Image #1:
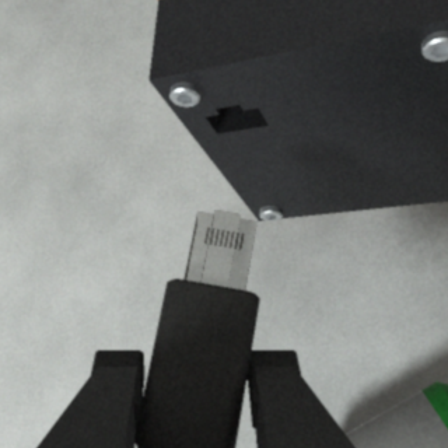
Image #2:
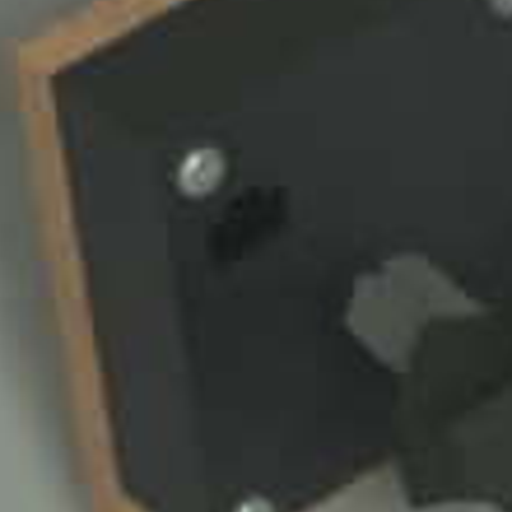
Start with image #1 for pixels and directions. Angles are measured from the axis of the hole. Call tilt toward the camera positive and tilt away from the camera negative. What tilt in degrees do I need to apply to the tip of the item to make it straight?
-2°
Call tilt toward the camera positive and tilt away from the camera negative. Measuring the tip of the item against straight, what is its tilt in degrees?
+2°
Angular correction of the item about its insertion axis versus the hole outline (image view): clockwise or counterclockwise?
counterclockwise
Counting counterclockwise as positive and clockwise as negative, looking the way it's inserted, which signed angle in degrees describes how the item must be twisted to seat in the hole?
23°
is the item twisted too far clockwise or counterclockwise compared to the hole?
clockwise
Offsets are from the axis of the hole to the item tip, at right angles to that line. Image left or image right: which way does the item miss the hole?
Image left
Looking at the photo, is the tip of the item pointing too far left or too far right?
It's pointing too far right.
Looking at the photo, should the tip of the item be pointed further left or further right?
It should be pointed further left.
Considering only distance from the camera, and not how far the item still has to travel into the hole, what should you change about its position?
Move it farther from the camera
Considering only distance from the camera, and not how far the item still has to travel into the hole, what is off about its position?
It is too close to the camera
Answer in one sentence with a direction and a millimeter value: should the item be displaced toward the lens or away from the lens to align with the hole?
It should be displaced 5 mm away from the lens.
